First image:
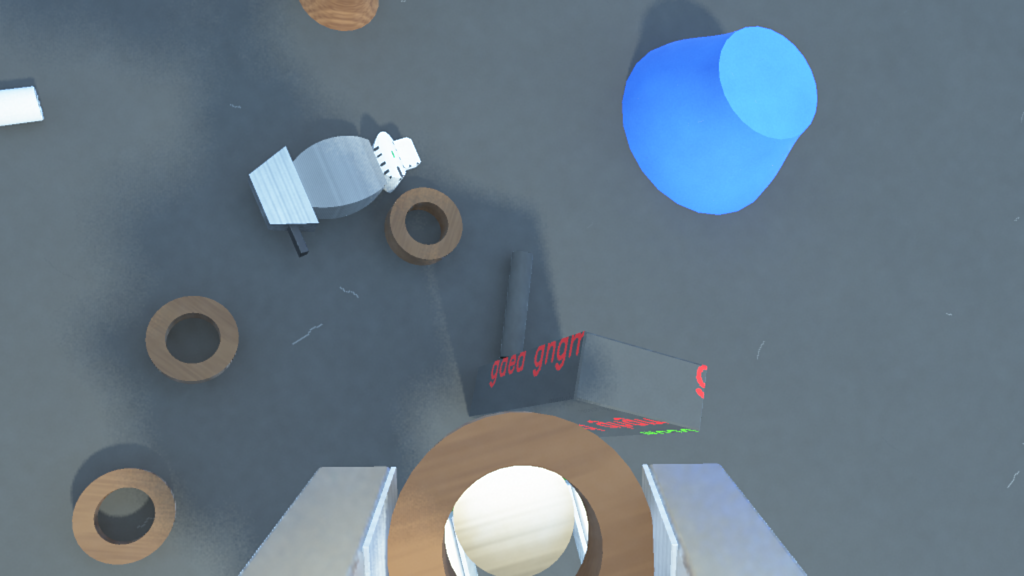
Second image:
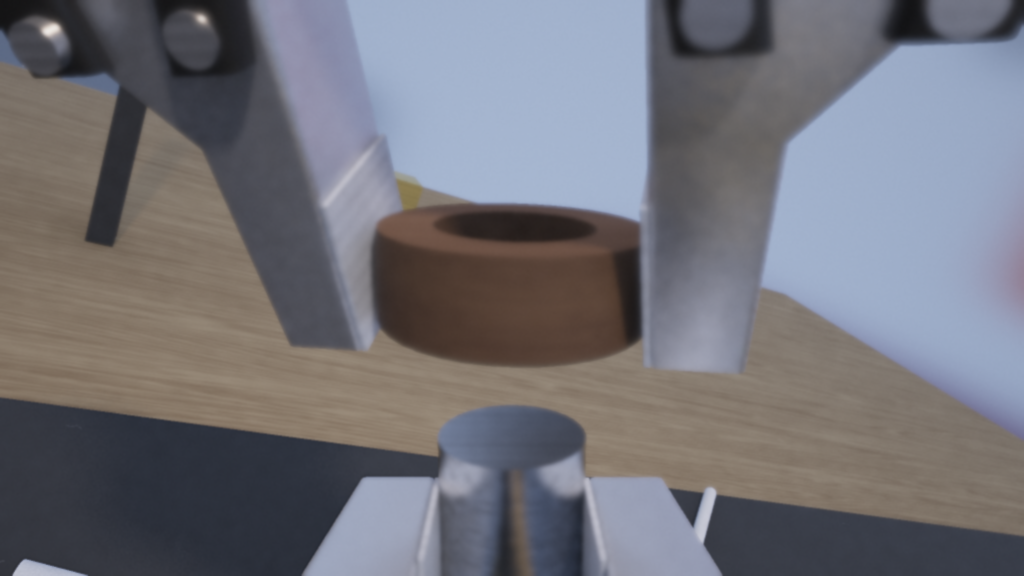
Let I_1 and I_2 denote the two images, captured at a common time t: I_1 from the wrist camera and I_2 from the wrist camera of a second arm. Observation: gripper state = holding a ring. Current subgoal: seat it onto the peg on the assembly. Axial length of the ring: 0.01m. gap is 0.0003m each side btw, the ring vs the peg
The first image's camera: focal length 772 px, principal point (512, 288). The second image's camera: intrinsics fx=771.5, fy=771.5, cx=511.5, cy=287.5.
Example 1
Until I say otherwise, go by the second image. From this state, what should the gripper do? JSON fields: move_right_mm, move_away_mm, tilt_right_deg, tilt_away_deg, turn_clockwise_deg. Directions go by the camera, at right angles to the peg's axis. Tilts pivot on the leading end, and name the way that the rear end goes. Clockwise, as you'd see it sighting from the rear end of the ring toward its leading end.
{"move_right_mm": 0.0, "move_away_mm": 0.2, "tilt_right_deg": -2, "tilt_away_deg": 1, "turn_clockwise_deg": 0}
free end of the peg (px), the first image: (514, 515)
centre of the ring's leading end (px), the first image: (517, 532)
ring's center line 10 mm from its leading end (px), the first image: (522, 548)
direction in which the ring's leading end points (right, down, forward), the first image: [-0.05, 0.15, 0.99]
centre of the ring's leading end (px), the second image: (511, 319)
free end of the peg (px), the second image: (512, 434)
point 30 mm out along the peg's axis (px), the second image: (512, 167)
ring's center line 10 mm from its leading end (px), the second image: (514, 228)
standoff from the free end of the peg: 14 mm
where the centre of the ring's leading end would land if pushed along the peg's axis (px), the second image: (511, 435)
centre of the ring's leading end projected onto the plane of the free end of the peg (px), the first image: (514, 516)
